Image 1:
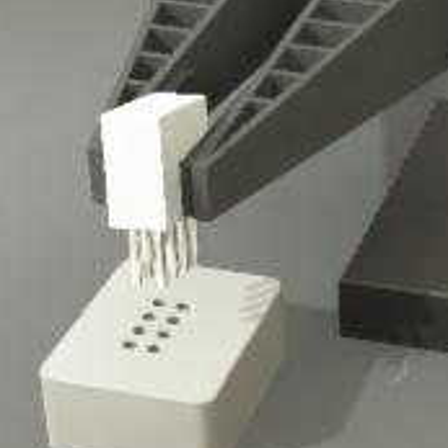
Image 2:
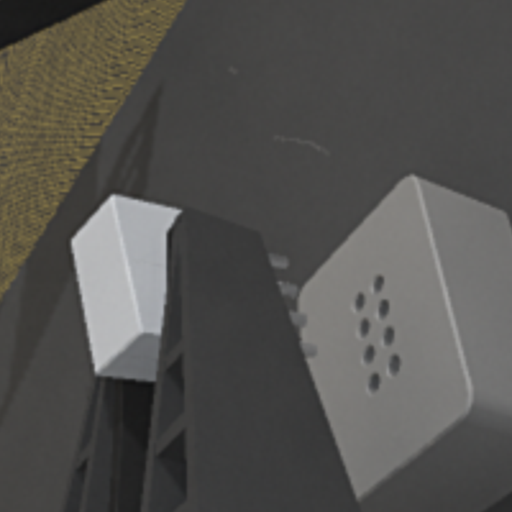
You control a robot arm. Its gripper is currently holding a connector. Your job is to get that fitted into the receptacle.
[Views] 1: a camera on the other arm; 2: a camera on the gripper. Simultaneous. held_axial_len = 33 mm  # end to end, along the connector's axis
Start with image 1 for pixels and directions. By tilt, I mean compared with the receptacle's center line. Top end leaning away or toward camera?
away

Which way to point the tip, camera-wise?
Away from the camera.

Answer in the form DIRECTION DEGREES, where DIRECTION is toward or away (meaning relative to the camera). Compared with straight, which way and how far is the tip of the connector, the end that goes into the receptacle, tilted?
toward 16

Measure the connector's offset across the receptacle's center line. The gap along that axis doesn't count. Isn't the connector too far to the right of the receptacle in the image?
Yes

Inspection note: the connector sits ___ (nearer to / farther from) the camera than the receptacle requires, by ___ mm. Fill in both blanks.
Nearer to, 2.6 mm

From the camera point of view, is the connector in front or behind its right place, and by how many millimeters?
In front, 2.6 mm

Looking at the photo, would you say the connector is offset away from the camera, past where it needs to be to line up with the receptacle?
No
